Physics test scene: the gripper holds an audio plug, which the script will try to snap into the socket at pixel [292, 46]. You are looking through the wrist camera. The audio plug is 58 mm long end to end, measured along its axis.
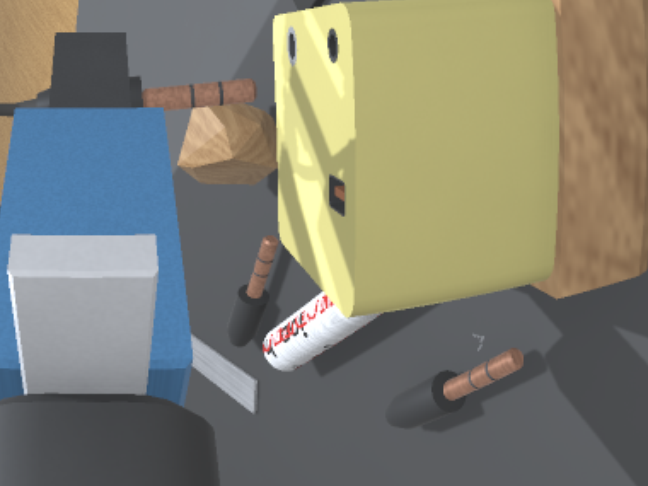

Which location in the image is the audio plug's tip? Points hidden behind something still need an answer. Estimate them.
(255, 89)
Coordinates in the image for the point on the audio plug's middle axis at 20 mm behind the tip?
(180, 97)
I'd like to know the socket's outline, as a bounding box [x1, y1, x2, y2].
[288, 32, 295, 59]
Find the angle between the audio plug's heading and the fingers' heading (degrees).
90 degrees
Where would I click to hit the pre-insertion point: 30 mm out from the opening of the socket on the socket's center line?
(173, 53)
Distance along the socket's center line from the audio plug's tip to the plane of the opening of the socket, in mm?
7.8 mm
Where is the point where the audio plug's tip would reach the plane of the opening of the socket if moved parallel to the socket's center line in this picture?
(283, 87)
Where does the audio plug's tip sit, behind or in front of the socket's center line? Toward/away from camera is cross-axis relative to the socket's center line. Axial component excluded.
behind
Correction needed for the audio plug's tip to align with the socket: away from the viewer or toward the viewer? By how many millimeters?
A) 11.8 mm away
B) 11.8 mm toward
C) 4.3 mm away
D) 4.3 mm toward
B
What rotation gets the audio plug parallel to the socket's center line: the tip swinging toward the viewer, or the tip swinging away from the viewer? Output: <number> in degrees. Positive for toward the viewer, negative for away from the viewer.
-2
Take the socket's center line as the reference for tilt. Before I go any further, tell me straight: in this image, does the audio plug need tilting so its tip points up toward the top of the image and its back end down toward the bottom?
No
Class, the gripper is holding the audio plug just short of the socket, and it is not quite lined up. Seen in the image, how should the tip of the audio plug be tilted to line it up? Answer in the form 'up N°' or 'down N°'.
down 2°
